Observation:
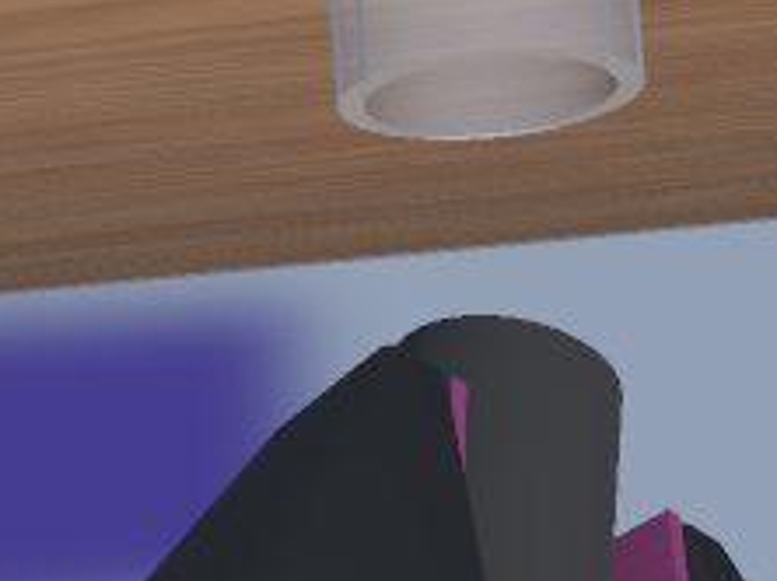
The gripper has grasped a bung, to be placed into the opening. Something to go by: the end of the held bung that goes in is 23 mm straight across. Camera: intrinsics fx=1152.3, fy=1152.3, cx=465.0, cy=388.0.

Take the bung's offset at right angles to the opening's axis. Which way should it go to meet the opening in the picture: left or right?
Right
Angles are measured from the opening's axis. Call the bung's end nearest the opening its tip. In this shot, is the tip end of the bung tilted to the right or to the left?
It's tilted to the right.
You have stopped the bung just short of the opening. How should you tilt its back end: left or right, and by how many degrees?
Right, 12°
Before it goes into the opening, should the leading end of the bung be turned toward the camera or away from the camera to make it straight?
toward
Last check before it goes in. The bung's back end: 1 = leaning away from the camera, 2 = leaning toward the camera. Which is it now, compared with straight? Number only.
2
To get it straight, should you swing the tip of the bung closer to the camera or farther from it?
closer
